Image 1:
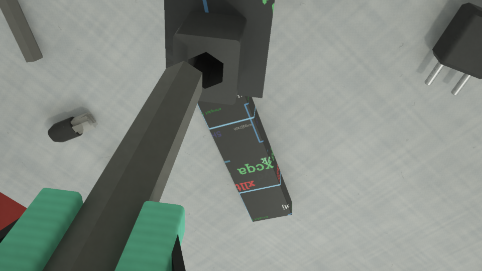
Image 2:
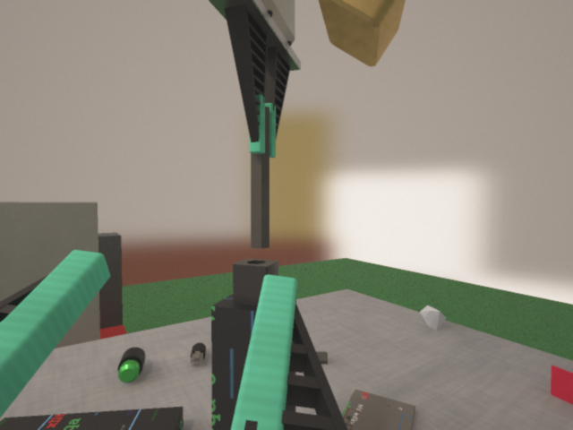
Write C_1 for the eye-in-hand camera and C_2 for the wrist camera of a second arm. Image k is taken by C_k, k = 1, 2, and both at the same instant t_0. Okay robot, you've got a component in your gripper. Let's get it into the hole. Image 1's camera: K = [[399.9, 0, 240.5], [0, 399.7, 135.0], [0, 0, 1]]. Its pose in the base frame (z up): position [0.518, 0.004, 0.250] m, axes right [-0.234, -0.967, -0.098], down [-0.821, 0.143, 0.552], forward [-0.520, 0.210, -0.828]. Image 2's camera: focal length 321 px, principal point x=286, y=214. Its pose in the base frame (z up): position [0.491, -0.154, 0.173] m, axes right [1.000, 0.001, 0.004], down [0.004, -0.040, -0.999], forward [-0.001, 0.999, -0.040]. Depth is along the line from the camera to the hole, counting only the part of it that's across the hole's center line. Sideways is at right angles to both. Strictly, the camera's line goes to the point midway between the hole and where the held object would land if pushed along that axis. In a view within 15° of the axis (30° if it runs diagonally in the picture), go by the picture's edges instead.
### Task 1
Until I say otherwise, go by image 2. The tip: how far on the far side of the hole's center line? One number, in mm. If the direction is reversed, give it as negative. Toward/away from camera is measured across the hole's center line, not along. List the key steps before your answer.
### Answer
Image 2: tip at x=259, y=247, hole at x=256, y=262
Image 1: tip at x=184, y=80, hole at x=205, y=70
Let g be the gap along the axis, d the offset away from image 2's camera, and s the offset to the right in image 2
s ≈ 2.1 mm
In image 2 it looks 9.0 mm out along the axis: 0.98 g + 0.18 d = 9.0
In image 1 it looks -4.7 mm across the axis (right is positive): -0.75 d - 0.66 s = -4.7
Solving: g = 8.4 mm, d = 4.4 mm
Answer: 4.4

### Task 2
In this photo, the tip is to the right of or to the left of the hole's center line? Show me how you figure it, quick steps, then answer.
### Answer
Tip at x=259, y=247, hole at x=256, y=262
Gap along the axis ≈ 8.3 mm
Pushed straight in, it lands at x=259, y=260
Its miss has a component of 3.5 px right
Scale that way ≈ 1.65 px/mm
Offset = 3.5 / 1.65 = 2.1 mm
Answer: Right

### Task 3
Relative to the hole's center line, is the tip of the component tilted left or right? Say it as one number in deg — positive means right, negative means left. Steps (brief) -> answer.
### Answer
Tip at x=259, y=247
50 mm back along its center line: x=260, y=165
If it were straight, that would be at x=260, y=165
The difference has a component of 0.0 px left
At about 1.65 px/mm, that's 0.0 / 1.65 = 0.0 mm
Its back end leans asin(0.0 / 50) = 0° that way
Answer: 0

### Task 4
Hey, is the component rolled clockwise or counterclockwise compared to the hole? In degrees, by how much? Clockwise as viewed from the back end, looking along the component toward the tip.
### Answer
0°
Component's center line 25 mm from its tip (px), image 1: x=161, y=125
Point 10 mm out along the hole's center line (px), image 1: x=199, y=85
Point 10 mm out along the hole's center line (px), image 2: x=256, y=245
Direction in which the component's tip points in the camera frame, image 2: [0.00, 1.00, 0.04]
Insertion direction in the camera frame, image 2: [0.00, 1.00, 0.04]
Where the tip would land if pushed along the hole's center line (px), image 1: x=189, y=68
